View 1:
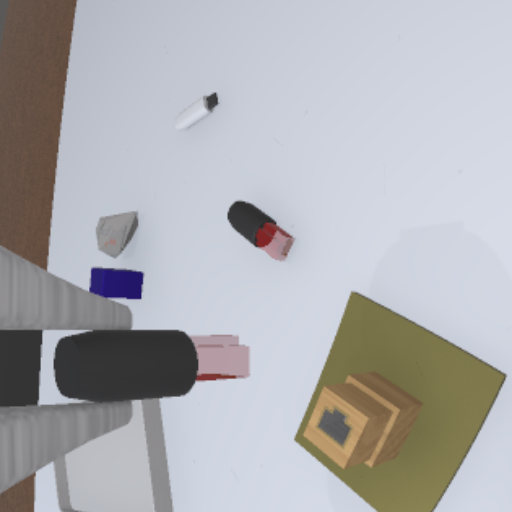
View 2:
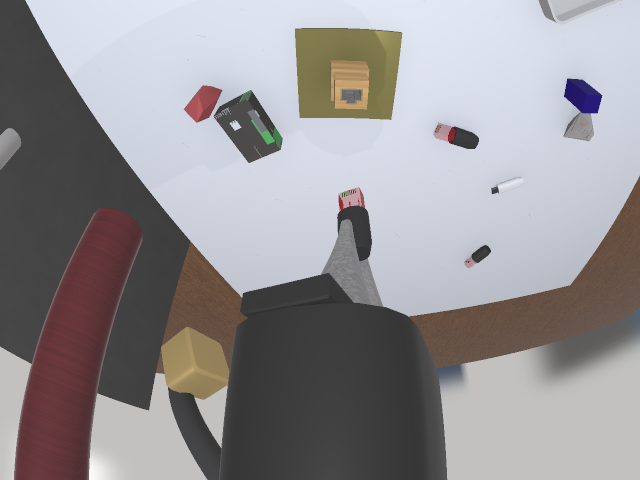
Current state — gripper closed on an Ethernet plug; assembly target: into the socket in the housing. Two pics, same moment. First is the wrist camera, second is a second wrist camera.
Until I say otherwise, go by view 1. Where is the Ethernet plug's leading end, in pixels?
(231, 360)
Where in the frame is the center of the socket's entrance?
(334, 427)
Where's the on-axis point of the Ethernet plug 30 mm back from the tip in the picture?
(110, 365)
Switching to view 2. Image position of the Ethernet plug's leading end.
(350, 194)
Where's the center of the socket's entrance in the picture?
(351, 94)
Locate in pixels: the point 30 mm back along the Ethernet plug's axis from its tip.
(354, 239)
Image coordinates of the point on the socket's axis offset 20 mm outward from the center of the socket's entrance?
(354, 109)
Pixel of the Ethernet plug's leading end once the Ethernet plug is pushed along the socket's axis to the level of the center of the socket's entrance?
(344, 133)
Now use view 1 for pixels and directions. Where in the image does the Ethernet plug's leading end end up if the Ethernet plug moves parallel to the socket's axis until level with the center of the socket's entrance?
(375, 351)
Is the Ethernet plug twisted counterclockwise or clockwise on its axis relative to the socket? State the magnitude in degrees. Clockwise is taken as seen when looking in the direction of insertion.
counterclockwise, 24.9°
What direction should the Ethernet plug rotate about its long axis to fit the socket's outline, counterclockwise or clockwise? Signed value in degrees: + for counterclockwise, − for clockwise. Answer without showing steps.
-24.9
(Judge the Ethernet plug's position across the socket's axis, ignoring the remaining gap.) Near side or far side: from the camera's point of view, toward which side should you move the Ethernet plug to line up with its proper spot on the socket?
Far side
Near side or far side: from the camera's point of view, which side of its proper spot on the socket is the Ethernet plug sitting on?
Near side
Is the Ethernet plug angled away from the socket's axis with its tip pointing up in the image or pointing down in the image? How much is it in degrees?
0.0°
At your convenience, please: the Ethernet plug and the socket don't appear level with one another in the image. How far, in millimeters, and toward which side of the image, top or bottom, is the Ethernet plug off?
Toward the top, 21.4 mm
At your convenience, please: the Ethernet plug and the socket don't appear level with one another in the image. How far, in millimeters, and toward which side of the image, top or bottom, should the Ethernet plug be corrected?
Toward the bottom, 21.4 mm
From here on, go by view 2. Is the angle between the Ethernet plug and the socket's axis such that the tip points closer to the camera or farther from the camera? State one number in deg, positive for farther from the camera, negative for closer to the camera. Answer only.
0.0
